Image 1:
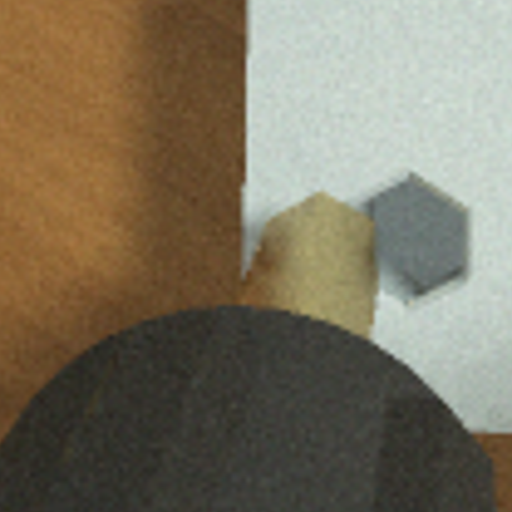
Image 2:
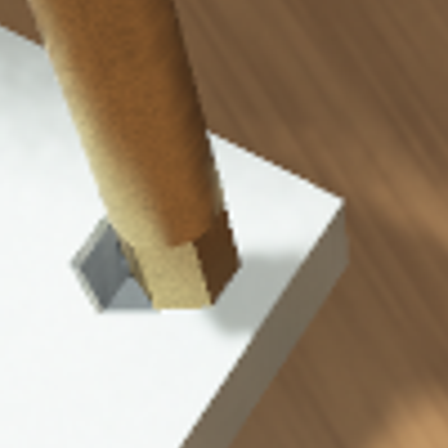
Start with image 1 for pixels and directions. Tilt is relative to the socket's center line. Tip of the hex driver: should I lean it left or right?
Right.
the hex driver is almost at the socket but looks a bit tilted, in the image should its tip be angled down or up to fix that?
its tip should be angled down.
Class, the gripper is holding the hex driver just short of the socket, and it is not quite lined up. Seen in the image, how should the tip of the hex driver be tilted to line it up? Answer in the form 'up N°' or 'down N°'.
down 5°
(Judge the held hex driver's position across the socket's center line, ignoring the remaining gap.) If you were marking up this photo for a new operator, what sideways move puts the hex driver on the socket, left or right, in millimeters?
Right, 6 mm
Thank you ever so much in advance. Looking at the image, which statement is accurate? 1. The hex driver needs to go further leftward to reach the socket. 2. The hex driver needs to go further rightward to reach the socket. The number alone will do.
2
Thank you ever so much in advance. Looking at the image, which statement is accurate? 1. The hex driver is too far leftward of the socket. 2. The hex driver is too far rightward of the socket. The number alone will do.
1
